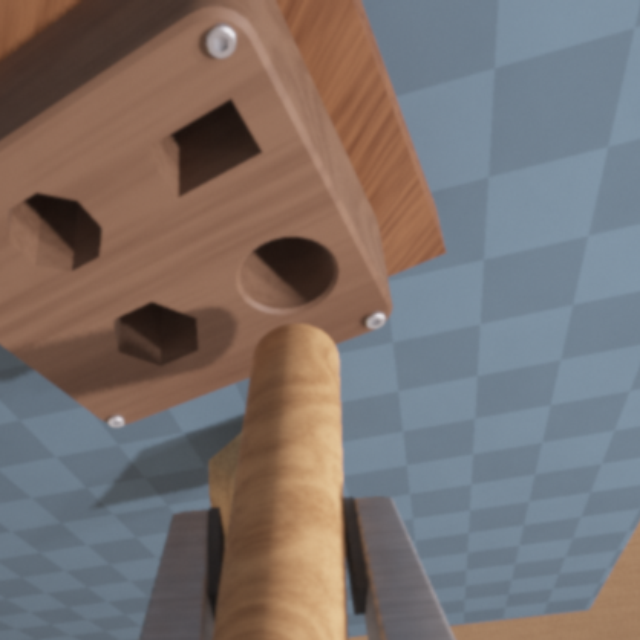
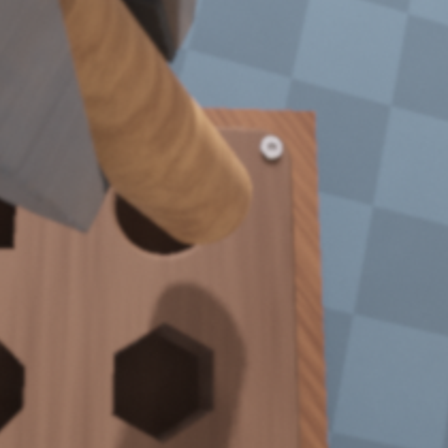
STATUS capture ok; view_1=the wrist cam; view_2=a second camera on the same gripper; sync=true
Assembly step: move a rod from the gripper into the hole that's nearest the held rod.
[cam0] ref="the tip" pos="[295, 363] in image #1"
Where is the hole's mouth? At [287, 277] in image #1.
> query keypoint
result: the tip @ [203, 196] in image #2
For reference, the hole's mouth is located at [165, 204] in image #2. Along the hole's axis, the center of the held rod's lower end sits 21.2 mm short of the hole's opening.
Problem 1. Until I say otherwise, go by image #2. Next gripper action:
Swing the rod's tail end 22° right and 3° down in the image, pivoting on its tip. Shift the rod 6 mm left and 2 mm up in the image. Then push it straight in.
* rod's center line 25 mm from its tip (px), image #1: [291, 423]
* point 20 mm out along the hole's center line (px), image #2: [174, 186]
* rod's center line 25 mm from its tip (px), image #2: [170, 162]
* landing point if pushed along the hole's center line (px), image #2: [191, 214]
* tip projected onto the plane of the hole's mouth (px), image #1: [289, 296]
